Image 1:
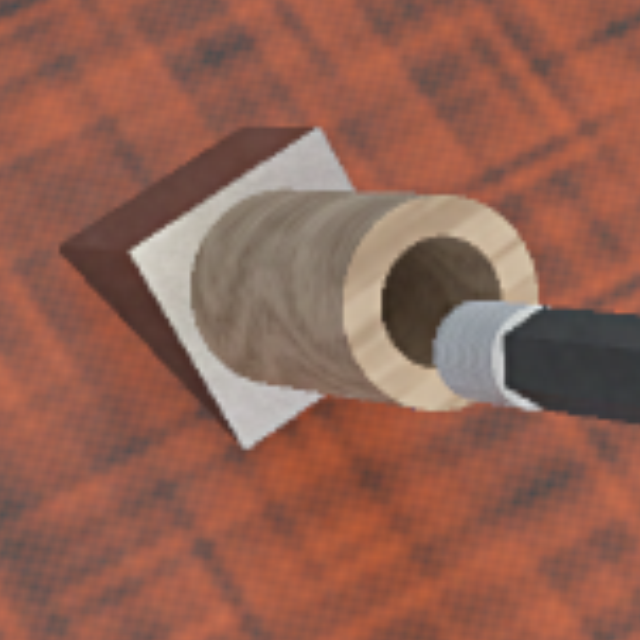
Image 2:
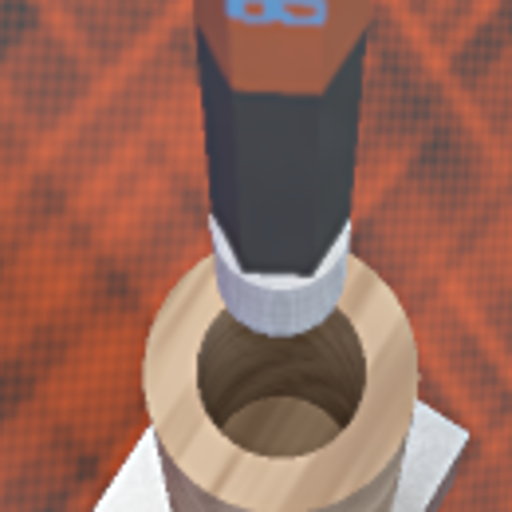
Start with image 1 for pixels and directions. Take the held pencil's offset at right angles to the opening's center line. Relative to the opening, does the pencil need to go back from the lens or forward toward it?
Back from the lens, 1.2 mm.
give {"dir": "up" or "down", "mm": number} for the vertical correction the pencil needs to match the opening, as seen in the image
{"dir": "up", "mm": 3.8}
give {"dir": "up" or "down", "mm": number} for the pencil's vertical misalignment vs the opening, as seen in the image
{"dir": "down", "mm": 3.8}
